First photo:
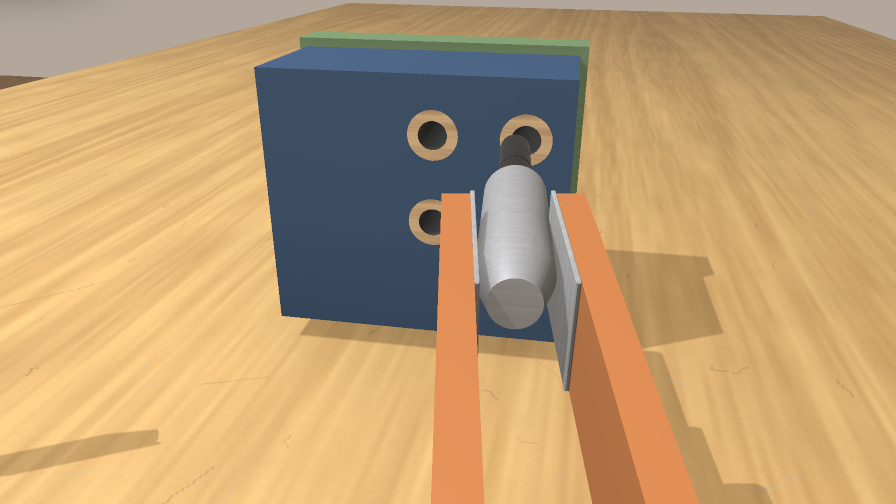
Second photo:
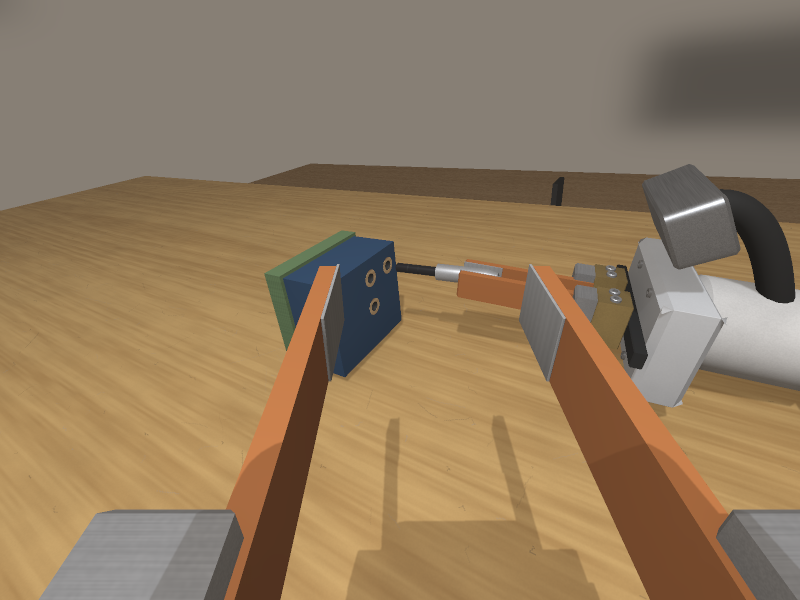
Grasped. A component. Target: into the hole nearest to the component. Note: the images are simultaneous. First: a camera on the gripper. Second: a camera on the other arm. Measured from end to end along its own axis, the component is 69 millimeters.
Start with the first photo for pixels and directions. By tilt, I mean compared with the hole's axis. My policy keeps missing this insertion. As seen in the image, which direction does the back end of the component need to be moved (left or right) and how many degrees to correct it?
Left, 5 degrees

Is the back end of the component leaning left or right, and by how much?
Right, 5°

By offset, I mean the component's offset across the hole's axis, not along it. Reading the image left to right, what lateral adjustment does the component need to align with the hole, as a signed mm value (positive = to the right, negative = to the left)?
+2 mm

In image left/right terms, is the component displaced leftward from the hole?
Yes

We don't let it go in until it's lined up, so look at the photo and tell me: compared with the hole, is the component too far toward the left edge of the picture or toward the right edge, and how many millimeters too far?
Toward the left edge, 2 mm
